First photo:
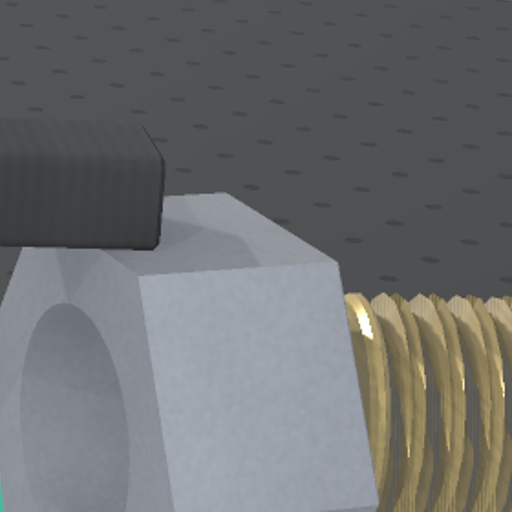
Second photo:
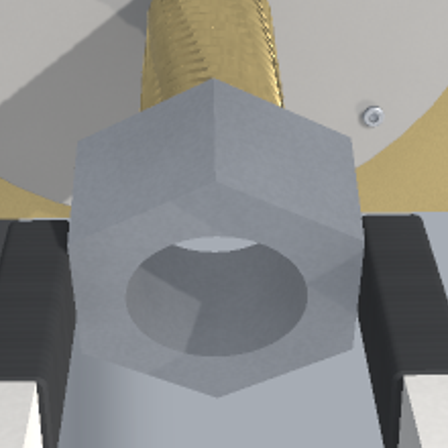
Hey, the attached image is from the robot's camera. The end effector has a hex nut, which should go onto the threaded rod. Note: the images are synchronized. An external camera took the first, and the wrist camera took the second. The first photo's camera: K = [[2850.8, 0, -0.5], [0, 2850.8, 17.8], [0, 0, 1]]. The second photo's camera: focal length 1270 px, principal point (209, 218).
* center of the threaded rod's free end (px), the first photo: (341, 412)
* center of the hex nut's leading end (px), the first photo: (265, 416)
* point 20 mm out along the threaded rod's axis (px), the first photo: (139, 407)
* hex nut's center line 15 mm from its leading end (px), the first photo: (124, 430)
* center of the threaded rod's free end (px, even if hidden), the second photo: (213, 158)
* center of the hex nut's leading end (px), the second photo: (214, 194)
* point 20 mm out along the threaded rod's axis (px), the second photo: (215, 223)
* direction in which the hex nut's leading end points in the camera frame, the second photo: [-0.01, -0.71, 0.70]
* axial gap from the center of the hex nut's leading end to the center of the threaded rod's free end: 8 mm
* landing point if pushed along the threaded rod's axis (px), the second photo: (214, 169)
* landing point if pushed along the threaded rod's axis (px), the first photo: (346, 418)
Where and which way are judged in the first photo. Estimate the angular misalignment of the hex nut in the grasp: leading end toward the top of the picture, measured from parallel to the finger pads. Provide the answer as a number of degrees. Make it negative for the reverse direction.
+0.2
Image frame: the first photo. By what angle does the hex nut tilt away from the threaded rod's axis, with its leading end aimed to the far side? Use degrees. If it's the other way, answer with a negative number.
+15.0
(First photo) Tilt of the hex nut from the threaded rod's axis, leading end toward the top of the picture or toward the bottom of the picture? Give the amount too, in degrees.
5.8 deg up
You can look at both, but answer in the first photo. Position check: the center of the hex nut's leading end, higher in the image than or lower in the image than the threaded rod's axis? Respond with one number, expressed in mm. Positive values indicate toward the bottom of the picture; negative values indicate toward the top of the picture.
+1
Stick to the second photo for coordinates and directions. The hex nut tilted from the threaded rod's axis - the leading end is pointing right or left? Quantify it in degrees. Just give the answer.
0.4 deg right
